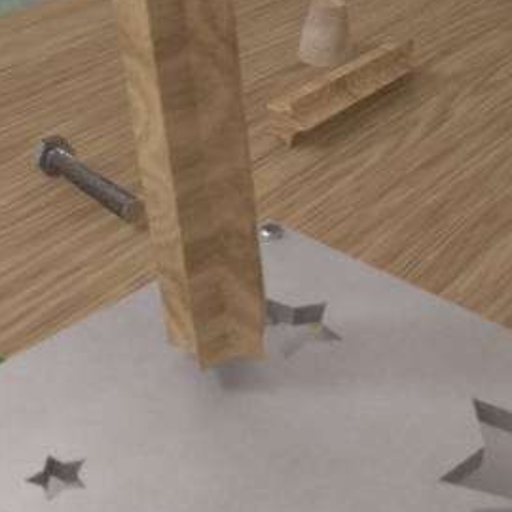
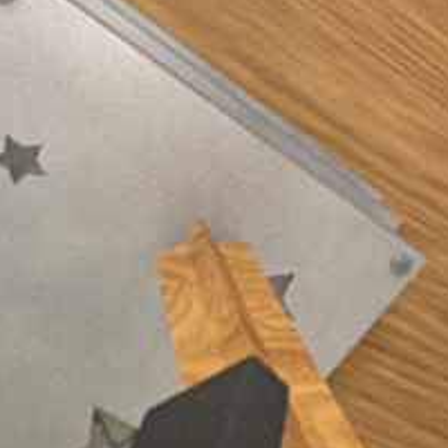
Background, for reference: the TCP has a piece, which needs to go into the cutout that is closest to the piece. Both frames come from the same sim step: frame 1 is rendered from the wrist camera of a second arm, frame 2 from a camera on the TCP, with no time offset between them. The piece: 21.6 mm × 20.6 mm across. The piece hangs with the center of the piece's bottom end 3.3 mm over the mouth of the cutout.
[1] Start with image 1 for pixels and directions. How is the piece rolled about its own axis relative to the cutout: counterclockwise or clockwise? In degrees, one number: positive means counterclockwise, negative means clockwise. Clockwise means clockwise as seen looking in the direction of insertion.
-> -14
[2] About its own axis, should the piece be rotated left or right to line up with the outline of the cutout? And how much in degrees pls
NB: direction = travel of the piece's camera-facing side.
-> 14° right
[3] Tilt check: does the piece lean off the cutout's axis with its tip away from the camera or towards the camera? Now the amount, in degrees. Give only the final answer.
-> 5° towards
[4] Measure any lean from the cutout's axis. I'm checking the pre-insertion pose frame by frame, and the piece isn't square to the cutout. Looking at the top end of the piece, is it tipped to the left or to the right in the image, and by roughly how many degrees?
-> To the left, about 6°
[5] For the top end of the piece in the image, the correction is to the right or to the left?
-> right
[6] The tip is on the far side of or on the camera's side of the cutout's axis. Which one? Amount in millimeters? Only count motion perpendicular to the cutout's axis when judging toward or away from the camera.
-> 11.6 mm to the camera's side
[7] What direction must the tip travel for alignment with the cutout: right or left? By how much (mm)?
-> 14.5 mm right
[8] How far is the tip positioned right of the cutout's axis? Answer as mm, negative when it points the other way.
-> -14.5
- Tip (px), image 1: (223, 344)
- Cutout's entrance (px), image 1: (291, 325)
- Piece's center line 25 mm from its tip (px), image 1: (208, 236)
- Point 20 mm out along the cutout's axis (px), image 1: (293, 247)
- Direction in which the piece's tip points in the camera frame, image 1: [0.12, 0.90, 0.41]
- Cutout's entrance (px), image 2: (257, 299)
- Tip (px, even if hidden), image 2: (203, 261)
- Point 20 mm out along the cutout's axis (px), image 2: (265, 338)
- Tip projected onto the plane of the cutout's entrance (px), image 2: (202, 255)
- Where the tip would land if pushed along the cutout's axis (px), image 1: (223, 357)
